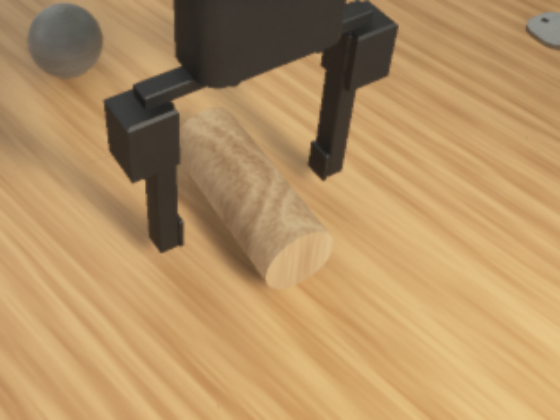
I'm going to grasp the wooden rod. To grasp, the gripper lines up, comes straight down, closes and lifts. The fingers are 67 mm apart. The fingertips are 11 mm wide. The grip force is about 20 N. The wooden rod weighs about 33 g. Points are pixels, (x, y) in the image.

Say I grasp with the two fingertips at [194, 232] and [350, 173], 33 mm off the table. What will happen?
The fingers miss it, and close on air.
